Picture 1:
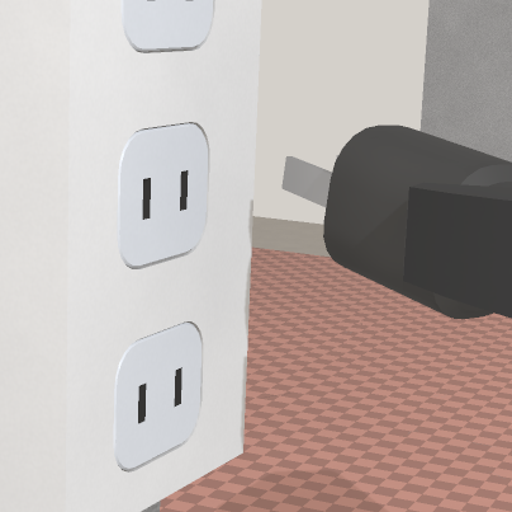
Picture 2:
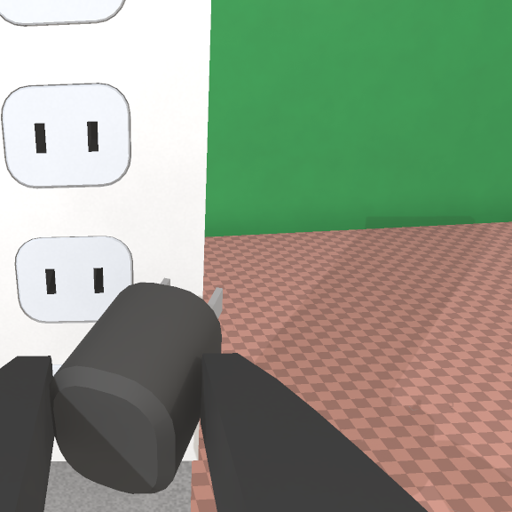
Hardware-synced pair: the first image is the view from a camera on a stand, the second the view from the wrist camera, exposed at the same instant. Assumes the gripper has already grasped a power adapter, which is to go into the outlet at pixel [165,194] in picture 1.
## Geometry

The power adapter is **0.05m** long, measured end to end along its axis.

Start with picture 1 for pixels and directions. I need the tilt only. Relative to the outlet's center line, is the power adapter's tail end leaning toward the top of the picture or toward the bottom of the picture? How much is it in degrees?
11 deg down
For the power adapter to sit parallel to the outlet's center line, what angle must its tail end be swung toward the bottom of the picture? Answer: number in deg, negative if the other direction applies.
-11
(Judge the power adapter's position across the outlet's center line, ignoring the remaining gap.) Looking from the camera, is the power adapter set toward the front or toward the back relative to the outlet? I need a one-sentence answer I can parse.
It is set toward the back.
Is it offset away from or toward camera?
Away
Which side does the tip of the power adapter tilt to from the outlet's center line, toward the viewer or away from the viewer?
away
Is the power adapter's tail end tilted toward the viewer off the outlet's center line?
yes
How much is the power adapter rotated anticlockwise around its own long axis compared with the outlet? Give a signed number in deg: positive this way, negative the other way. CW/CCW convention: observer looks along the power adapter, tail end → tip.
0
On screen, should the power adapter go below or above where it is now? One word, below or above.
below
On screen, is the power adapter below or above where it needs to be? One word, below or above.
above
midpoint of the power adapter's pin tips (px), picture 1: [311, 171]
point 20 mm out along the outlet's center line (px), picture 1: [262, 207]
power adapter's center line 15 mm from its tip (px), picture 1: [361, 191]
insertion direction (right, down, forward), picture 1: [-0.88, -0.15, 0.46]
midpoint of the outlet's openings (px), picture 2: [74, 281]
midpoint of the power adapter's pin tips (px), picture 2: [193, 293]
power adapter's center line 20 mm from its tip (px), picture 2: [164, 341]
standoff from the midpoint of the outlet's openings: 14.8 mm
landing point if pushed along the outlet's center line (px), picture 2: [186, 269]
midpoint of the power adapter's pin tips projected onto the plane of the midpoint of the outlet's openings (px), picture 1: [244, 163]
